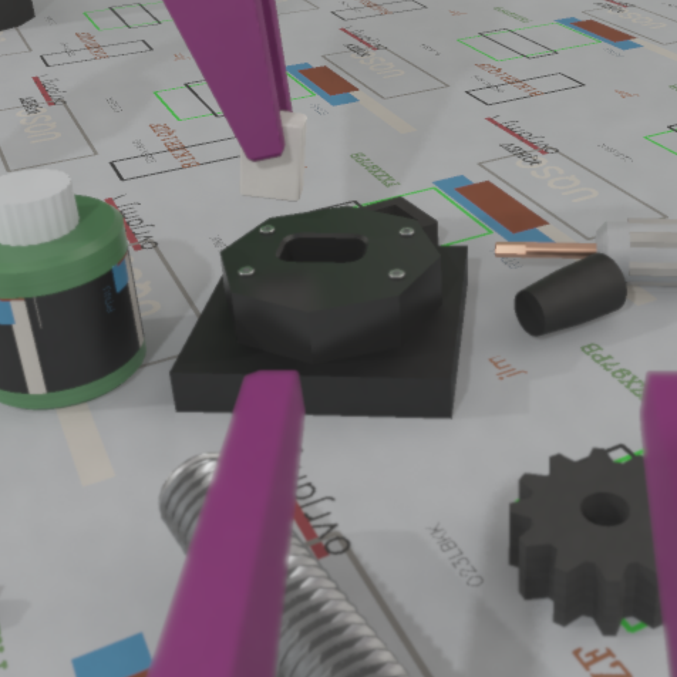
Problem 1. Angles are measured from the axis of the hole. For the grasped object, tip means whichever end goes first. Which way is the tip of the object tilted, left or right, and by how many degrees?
Left, 7 degrees
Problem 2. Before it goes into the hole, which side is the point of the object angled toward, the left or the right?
It's angled toward the left.
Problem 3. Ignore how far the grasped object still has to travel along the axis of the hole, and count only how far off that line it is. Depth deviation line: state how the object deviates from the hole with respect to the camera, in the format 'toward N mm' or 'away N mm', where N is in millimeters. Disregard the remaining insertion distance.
away 10.3 mm
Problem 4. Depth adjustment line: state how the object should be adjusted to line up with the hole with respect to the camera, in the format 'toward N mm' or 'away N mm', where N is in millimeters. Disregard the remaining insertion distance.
toward 10.3 mm
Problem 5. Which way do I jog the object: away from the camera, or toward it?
toward
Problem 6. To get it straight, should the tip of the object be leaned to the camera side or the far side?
Lean it 4° to the camera side.
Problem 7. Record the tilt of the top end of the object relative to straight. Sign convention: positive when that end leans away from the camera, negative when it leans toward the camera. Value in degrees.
-4°
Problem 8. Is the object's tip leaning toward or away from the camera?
It's leaning away from the camera.
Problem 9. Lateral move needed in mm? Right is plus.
13.2 mm
